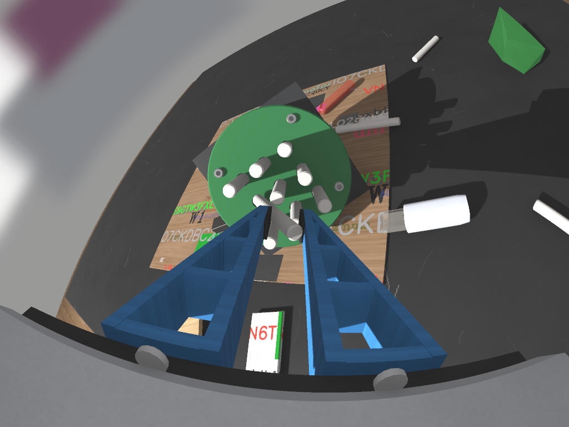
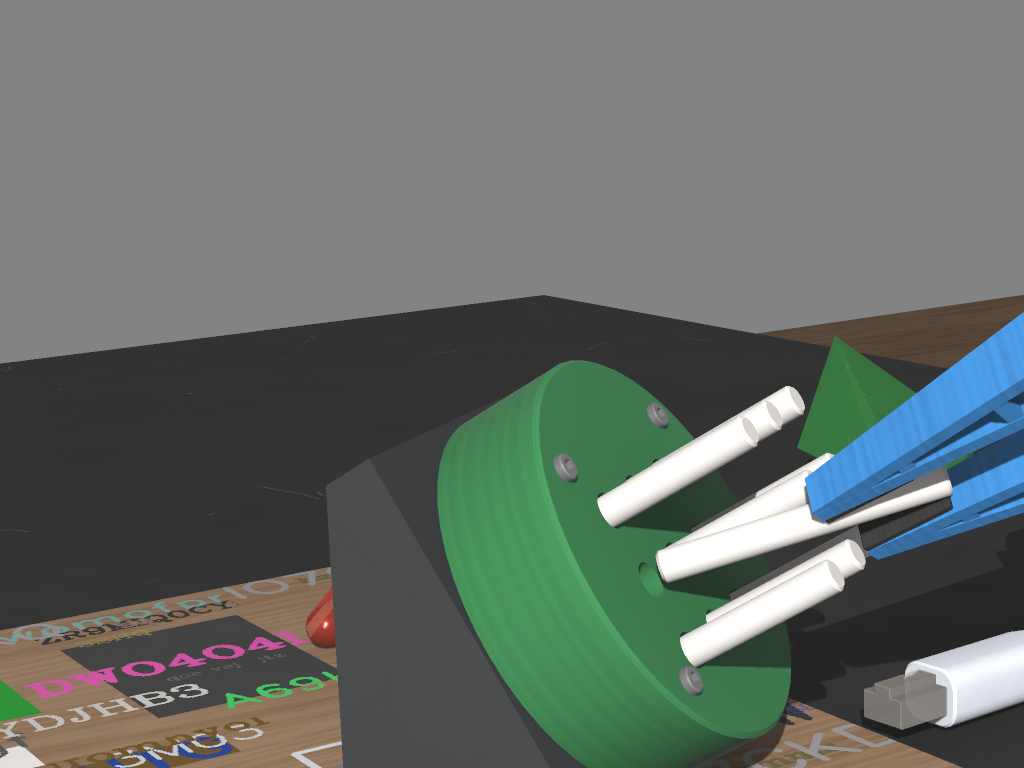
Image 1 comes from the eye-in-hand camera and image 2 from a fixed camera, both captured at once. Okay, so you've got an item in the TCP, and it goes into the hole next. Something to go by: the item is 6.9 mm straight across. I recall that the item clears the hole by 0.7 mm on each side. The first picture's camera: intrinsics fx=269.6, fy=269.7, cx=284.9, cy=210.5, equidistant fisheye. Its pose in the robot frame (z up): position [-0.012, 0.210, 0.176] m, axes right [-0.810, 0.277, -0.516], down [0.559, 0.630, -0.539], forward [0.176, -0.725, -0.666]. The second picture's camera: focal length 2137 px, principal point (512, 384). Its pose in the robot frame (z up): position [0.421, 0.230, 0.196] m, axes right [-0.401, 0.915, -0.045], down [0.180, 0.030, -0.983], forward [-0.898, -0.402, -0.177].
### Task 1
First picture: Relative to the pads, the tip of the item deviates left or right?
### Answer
Left

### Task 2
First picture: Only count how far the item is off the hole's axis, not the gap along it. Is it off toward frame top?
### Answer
Yes
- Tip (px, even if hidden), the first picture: (258, 199)
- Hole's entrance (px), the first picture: (258, 201)
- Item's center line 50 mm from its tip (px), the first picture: (286, 225)
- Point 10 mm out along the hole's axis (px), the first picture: (256, 205)
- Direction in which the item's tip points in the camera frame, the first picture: [-0.34, -0.26, 0.91]
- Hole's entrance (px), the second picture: (651, 580)
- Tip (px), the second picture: (659, 567)
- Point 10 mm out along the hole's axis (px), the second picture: (690, 558)
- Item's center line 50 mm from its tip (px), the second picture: (897, 493)
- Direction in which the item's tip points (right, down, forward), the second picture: [-0.94, 0.31, 0.16]
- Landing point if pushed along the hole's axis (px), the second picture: (649, 573)
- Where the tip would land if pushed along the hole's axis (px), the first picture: (258, 198)

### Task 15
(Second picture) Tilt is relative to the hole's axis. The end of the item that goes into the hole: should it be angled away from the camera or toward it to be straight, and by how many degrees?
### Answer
Away from the camera, 18°

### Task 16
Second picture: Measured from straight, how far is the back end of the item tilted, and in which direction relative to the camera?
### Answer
18°, away from the camera

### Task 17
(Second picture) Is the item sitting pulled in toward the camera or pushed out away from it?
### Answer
Pushed out away from the camera, 0.8 mm.
